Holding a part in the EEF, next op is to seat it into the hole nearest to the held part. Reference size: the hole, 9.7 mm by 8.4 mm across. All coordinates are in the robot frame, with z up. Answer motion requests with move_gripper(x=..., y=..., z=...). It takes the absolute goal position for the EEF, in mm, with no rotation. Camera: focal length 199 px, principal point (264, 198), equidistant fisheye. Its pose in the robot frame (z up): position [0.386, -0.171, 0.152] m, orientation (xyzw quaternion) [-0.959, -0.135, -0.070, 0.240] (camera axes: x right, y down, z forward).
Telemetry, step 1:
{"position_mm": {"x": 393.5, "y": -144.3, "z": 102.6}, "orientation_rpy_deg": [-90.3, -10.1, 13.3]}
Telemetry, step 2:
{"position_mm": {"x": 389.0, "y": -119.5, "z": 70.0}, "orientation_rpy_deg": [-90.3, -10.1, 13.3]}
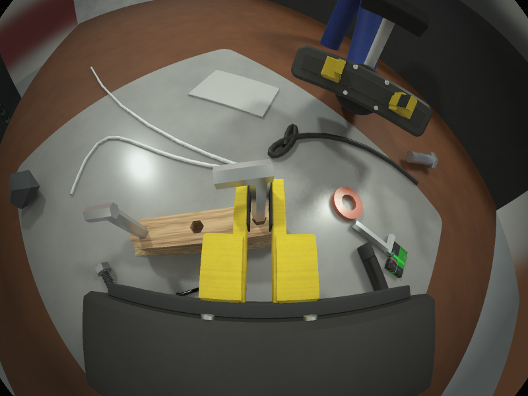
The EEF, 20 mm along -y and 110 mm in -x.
move_gripper(x=279.0, y=-139.5, z=70.0)
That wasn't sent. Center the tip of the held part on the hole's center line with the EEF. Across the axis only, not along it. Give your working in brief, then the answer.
Now at {"x": 389.0, "y": -119.5, "z": 70.0}
Move by {"x": -0.1, "y": -0.1, "z": 0.0}
x: 389.0 - 0.1 = 388.9
y: -119.5 - 0.1 = -119.6
z: 70.0 + 0.0 = 70.0
Answer: move_gripper(x=388.9, y=-119.6, z=70.0)
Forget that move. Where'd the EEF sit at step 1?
{"x": 393.5, "y": -144.3, "z": 102.6}
